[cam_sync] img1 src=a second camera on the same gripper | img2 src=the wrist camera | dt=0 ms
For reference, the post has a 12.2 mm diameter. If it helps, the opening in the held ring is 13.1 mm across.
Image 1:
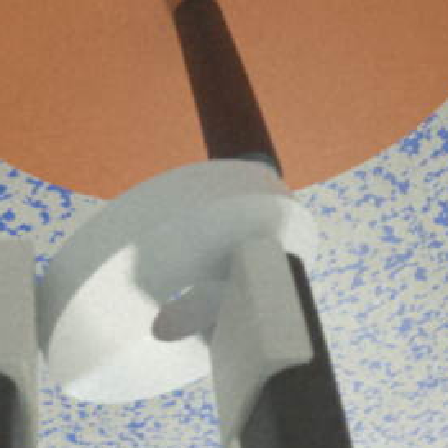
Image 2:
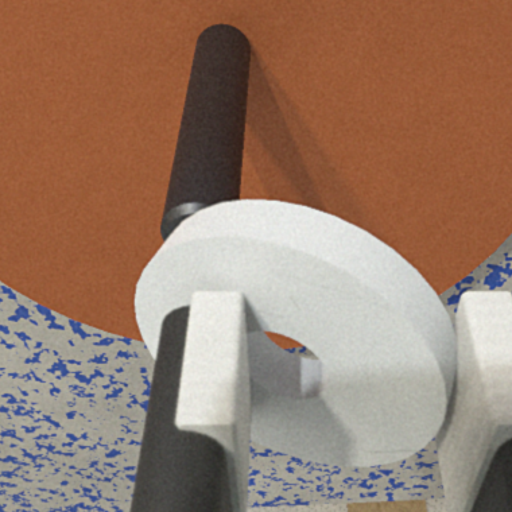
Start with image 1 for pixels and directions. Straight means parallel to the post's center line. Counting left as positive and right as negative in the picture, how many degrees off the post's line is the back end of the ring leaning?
-21°
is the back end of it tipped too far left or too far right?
right
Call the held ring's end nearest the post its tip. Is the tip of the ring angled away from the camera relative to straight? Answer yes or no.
no
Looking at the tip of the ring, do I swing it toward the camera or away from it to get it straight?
Away
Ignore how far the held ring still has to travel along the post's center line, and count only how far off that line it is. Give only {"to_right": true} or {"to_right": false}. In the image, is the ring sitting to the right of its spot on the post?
{"to_right": false}
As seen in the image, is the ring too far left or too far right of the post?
Too far left
